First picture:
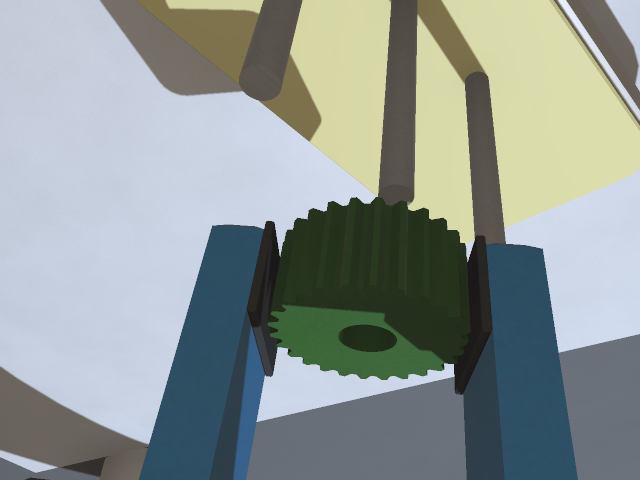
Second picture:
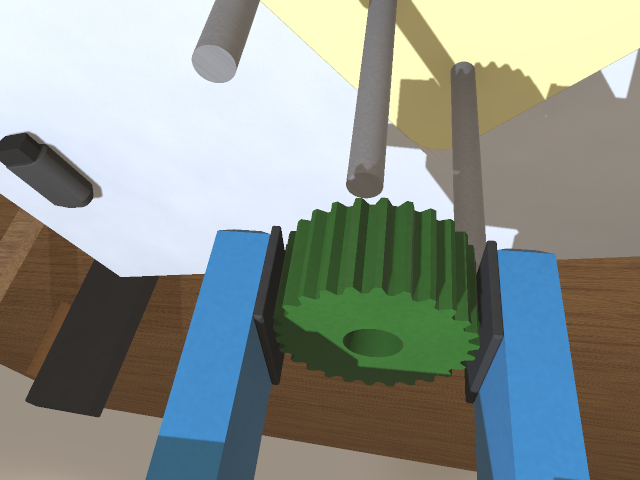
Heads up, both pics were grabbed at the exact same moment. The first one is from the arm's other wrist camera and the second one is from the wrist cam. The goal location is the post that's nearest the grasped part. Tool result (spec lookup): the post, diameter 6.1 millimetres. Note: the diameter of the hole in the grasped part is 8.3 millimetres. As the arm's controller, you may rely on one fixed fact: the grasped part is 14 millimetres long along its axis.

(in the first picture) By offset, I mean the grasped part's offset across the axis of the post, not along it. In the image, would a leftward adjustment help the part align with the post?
No
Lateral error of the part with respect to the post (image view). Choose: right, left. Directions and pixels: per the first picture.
Left
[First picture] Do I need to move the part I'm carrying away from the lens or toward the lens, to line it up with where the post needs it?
I need to move it away from the lens.
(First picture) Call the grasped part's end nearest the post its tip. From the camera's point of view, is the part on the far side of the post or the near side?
The near side
